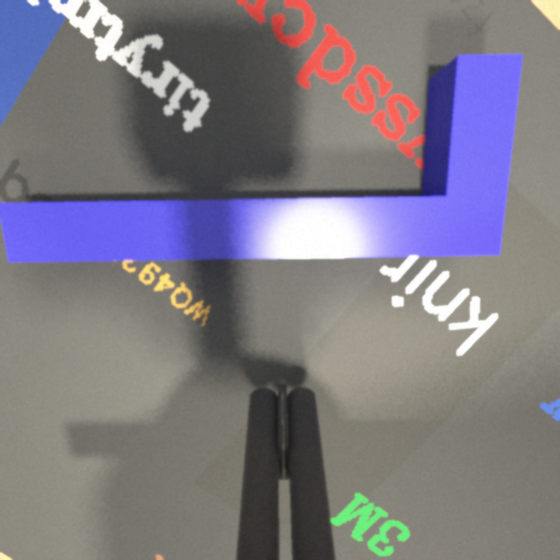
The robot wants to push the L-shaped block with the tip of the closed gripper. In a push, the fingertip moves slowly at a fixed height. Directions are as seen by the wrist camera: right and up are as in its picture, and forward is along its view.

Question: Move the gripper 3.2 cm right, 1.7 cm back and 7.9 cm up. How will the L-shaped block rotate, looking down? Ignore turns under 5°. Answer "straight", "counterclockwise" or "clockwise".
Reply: counterclockwise
